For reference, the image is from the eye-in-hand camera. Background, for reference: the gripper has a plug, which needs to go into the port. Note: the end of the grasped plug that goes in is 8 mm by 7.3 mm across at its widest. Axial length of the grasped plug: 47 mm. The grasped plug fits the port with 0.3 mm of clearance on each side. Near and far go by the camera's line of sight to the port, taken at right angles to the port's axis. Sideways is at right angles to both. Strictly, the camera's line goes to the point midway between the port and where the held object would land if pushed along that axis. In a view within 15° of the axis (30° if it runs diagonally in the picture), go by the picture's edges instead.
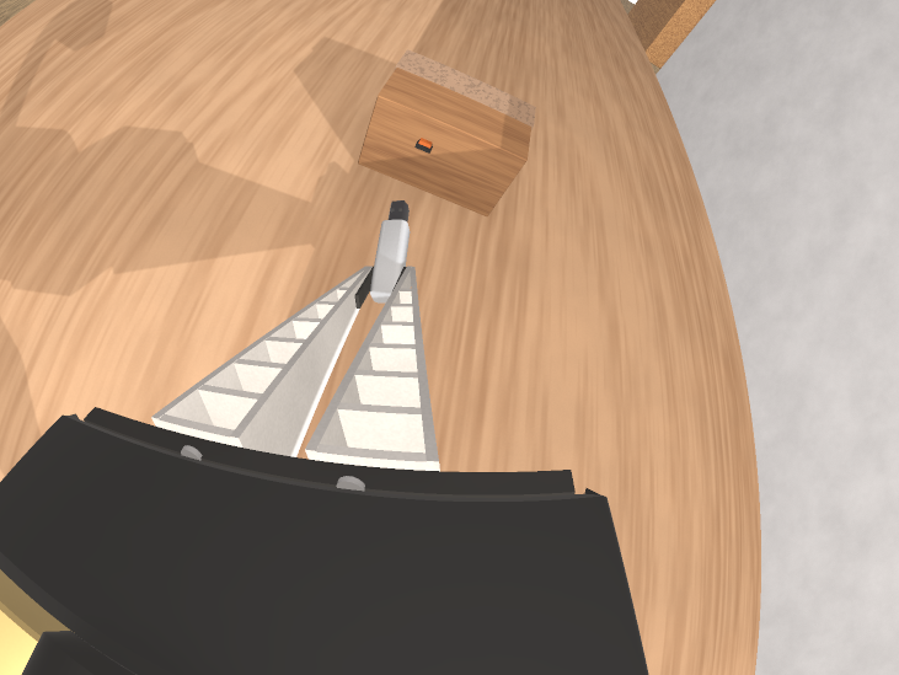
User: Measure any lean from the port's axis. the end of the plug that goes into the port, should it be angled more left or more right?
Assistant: right

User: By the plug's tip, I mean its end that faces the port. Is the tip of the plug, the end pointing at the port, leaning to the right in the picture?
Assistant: No

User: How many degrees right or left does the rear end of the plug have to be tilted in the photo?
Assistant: 9° left.

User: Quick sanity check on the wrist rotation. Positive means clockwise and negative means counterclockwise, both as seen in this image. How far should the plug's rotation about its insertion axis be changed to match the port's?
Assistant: 24°

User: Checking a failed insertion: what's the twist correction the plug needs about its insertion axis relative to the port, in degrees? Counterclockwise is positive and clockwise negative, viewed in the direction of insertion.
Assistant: -24°

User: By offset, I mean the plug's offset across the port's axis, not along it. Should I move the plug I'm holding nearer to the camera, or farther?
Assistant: I should move it nearer.
